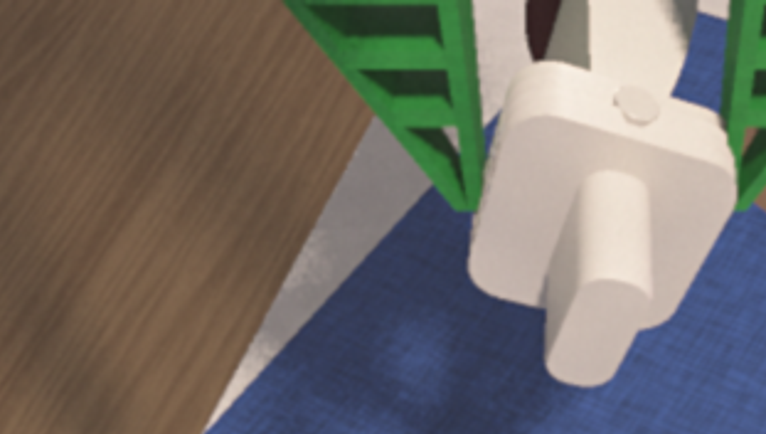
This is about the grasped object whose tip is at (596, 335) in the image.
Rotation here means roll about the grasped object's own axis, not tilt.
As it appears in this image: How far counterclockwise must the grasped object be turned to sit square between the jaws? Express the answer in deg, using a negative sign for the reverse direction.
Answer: 19
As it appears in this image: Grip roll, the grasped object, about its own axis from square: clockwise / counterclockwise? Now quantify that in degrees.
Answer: clockwise, 19 deg
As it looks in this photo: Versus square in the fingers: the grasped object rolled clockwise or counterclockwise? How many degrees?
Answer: clockwise, 19 deg
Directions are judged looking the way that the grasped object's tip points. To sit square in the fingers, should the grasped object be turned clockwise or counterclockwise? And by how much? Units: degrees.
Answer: clockwise, 19 deg
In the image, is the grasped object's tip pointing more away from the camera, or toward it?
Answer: toward
